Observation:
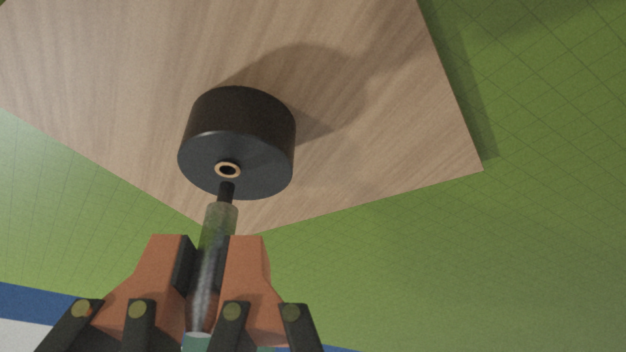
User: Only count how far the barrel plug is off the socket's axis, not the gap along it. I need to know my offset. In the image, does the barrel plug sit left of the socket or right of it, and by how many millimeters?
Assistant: Right of it, 1.0 mm
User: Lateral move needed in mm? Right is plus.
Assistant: -1.0 mm
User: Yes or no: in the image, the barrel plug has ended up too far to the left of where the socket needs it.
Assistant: No
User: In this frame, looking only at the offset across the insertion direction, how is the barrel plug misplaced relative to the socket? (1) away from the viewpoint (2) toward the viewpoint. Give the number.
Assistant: 1
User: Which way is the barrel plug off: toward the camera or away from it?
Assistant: Away from the camera, 3.2 mm.
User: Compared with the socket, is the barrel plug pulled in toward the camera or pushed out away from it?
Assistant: Pushed out
